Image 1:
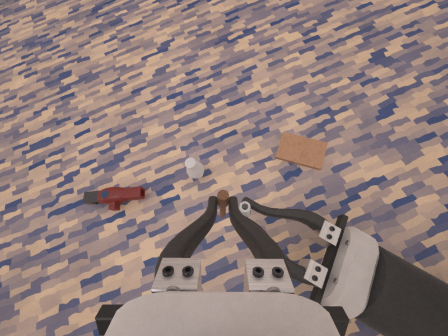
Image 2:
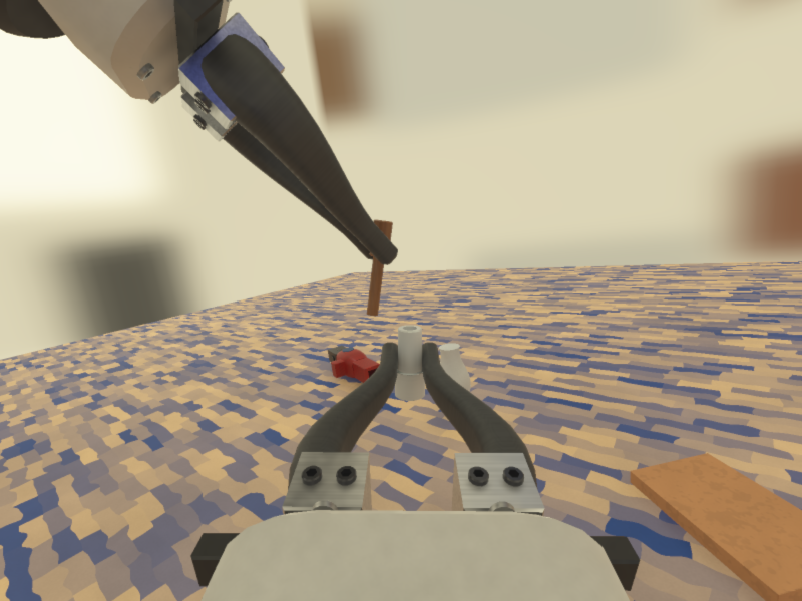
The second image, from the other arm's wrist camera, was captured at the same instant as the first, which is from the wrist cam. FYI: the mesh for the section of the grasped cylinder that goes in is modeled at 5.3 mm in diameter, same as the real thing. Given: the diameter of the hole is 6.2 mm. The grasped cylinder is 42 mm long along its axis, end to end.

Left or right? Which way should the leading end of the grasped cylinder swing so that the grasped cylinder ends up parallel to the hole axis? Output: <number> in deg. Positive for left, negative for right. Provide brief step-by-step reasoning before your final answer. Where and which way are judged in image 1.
Leading end at (222, 215)
30 mm back along its center line: (222, 201)
If it were straight, that would be at (220, 205)
The difference has a component of 2.6 px right
At about 1.29 px/mm, that's 2.6 / 1.29 = 2.0 mm
Its back end leans asin(2.0 / 30) = 4° that way, so its leading end points left
Answer: -4
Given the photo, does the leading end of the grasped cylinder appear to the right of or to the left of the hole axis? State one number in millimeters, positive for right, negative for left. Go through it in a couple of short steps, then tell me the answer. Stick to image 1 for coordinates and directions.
Leading end at (222, 215), hole at (244, 206)
Gap along the axis ≈ 2.6 mm
Pushed straight in, it lands at (222, 215)
Its miss has a component of 22.4 px left
Scale that way ≈ 1.09 px/mm
Offset = 22.4 / 1.09 = 20.6 mm
Answer: -20.6
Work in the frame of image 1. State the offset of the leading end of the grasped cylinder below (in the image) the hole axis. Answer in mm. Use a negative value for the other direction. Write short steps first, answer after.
Leading end at (222, 215), hole at (244, 206)
Gap along the axis ≈ 2.6 mm
Pushed straight in, it lands at (222, 215)
Its miss has a component of 8.8 px toward the bottom of the picture
Scale that way ≈ 1.08 px/mm
Offset = 8.8 / 1.08 = 8.1 mm
Answer: 8.1
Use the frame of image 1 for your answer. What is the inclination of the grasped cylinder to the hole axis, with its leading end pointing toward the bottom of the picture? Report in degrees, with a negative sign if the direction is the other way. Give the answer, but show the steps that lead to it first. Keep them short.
Leading end at (222, 215)
30 mm back along its center line: (222, 201)
If it were straight, that would be at (220, 205)
The difference has a component of 4.4 px toward the top of the picture
At about 1.25 px/mm, that's 4.4 / 1.25 = 3.5 mm
Its back end leans asin(3.5 / 30) = 7° that way, so its leading end points toward the bottom of the picture
Answer: 7
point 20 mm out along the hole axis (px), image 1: (245, 200)
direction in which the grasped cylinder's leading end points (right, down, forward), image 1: [-0.01, 0.54, 0.84]
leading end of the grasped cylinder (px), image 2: (372, 314)
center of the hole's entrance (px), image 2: (409, 327)
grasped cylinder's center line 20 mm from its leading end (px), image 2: (377, 271)
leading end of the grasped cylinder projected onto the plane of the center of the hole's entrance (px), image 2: (372, 319)
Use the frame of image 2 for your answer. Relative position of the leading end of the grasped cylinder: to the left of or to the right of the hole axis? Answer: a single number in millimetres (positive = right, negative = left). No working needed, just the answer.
-16.5
